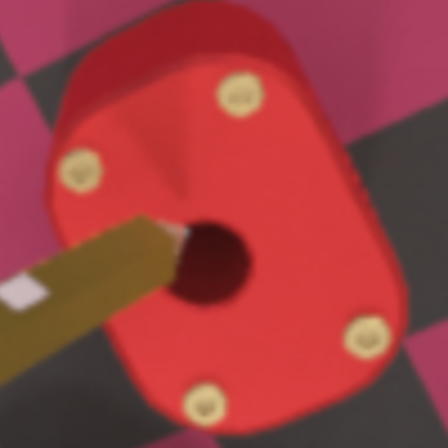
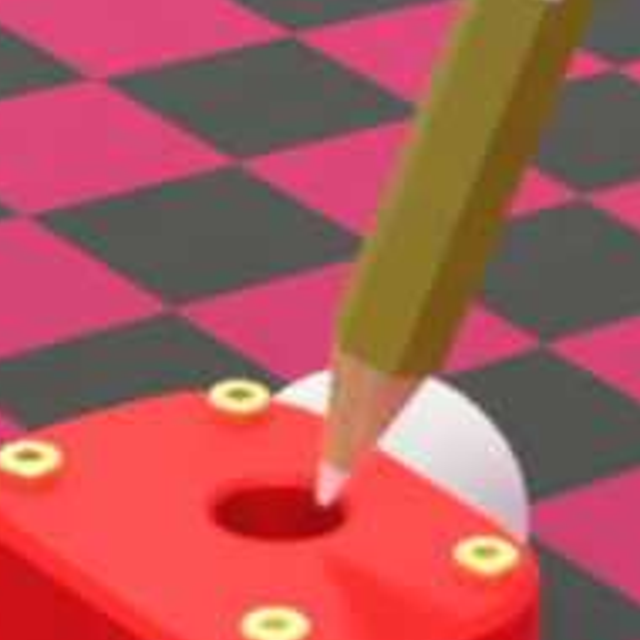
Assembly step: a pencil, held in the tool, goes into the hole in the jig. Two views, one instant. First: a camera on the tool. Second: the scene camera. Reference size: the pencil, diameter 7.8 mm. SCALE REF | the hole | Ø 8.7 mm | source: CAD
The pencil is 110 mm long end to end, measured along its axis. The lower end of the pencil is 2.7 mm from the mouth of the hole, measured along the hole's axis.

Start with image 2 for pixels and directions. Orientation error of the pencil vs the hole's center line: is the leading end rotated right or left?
Left

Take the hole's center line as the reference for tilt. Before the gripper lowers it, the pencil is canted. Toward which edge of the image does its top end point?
Right

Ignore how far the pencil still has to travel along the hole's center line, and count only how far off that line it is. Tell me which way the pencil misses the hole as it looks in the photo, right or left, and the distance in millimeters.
Right, 2.8 millimeters

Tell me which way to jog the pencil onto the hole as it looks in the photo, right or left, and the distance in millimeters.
Left, 2.8 millimeters

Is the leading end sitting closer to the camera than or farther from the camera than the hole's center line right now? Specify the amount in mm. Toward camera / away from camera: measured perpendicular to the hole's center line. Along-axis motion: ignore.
3.9 mm closer

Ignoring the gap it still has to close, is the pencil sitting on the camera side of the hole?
Yes

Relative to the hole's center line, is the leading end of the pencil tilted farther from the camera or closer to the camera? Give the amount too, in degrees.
1° closer
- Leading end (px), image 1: [181, 230]
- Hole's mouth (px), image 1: [203, 265]
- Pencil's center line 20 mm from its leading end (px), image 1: [106, 272]
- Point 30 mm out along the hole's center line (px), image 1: [211, 353]
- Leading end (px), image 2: [323, 500]
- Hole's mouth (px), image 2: [279, 508]
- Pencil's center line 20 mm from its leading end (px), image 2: [430, 239]
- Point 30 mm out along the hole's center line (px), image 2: [277, 88]
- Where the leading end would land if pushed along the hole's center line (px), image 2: [323, 537]
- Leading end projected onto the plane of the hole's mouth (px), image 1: [181, 223]

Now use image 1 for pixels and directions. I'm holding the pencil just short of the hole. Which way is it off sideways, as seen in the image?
Left.

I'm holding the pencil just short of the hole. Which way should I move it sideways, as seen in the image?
Right.
